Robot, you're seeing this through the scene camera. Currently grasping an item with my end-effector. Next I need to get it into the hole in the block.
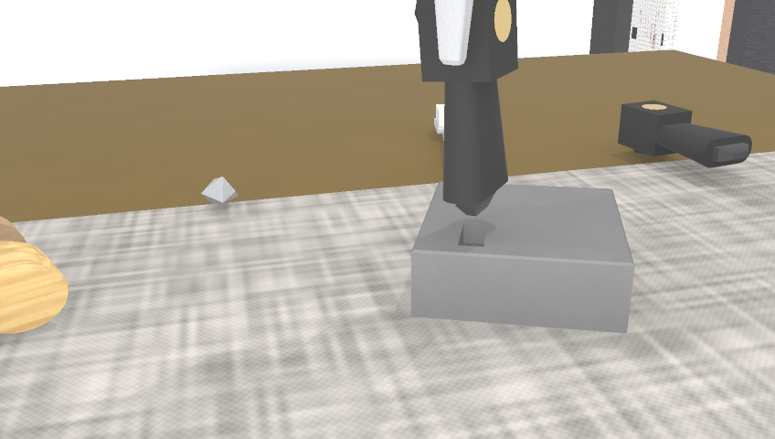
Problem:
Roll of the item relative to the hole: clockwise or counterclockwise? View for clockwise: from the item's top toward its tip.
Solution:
clockwise

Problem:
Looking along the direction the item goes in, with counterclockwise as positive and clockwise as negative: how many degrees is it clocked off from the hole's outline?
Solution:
-19.3°

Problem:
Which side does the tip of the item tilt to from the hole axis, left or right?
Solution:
right

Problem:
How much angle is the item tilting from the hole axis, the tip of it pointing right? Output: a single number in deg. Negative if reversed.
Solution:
4.1

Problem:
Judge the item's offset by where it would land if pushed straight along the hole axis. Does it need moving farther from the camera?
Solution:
No.

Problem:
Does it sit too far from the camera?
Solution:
Yes.

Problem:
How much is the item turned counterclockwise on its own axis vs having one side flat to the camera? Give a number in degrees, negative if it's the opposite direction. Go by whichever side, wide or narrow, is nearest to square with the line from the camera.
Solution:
-24.6
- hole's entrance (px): (473, 234)
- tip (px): (477, 210)
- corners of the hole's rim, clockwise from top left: (463, 222), (487, 223), (483, 246), (457, 245)
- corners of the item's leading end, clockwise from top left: (466, 215), (478, 205), (488, 206), (476, 216)
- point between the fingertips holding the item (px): (472, 57)
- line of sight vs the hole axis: 67.4°
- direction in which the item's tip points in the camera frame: [0.09, 0.93, 0.35]
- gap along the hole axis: 6.7 mm
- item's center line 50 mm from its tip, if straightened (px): (481, 57)
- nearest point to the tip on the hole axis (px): (473, 215)
